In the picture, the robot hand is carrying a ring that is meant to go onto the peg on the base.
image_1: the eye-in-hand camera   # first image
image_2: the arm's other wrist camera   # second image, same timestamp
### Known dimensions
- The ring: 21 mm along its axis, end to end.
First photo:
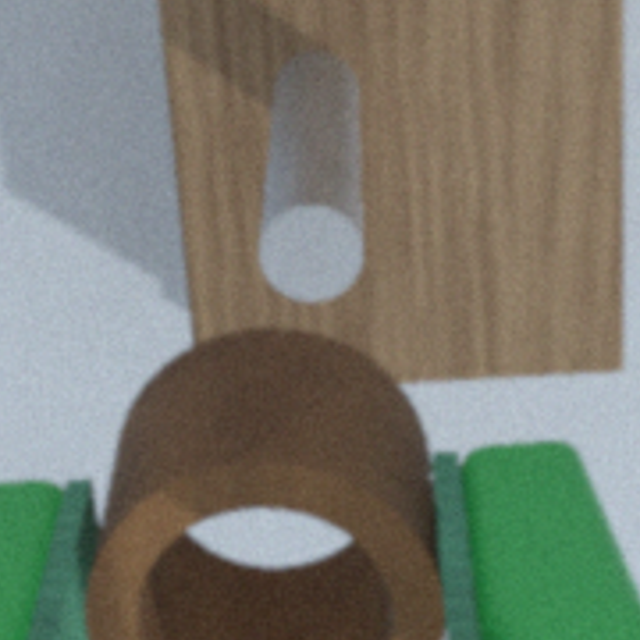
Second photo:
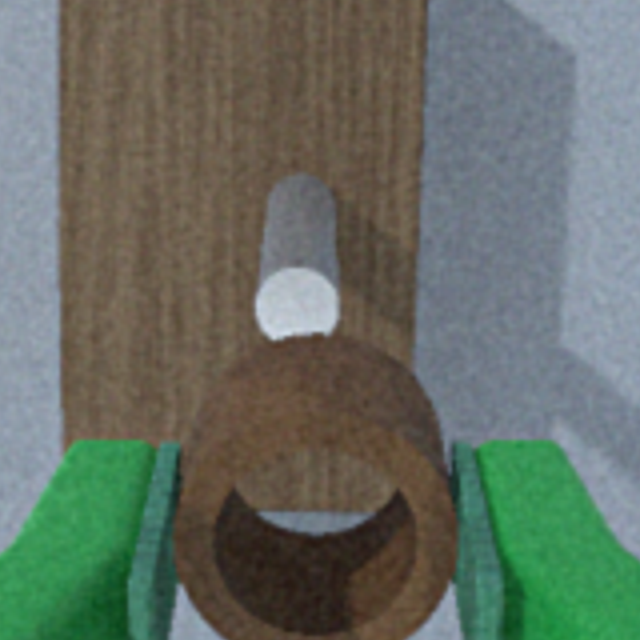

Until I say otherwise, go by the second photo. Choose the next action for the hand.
It's lined up and straight, so guide it straight on.
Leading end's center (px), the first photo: (273, 469)
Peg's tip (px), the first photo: (311, 254)
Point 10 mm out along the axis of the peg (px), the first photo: (309, 295)
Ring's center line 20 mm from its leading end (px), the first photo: (265, 611)
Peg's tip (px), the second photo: (297, 307)
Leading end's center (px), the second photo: (316, 451)
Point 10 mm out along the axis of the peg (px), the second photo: (296, 333)
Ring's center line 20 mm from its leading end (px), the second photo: (315, 539)
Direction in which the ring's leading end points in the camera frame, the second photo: [0.00, -0.22, 0.98]
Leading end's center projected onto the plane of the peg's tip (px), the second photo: (316, 313)
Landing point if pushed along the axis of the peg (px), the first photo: (286, 249)
